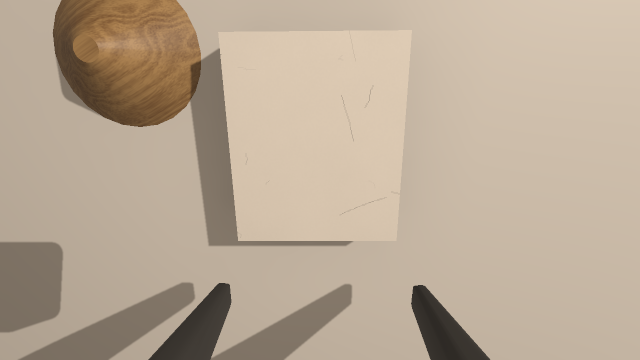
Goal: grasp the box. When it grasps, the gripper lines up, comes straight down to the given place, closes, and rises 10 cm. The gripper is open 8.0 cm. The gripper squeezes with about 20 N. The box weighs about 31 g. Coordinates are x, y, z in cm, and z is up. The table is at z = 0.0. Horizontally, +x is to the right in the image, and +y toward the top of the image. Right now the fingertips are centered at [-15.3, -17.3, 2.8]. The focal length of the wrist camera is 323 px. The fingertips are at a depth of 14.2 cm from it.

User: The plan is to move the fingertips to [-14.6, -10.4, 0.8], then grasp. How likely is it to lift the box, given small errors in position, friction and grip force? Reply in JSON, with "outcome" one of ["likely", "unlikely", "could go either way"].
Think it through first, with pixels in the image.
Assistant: Open fingertips: [246, 130] and [430, 131]
Their height above the table: 0.8 cm
Way in: a finger hits the box at [240, 146].
Answer: {"outcome": "unlikely"}

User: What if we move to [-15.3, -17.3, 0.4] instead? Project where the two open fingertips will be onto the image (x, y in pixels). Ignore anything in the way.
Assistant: [243, 264] and [399, 265]

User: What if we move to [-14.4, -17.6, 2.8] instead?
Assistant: [252, 299] and [432, 301]

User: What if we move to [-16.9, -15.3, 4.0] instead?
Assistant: [177, 271] and [383, 273]

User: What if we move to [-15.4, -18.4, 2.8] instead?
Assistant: [229, 314] and [406, 316]

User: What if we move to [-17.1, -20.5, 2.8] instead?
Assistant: [198, 350] and [368, 352]
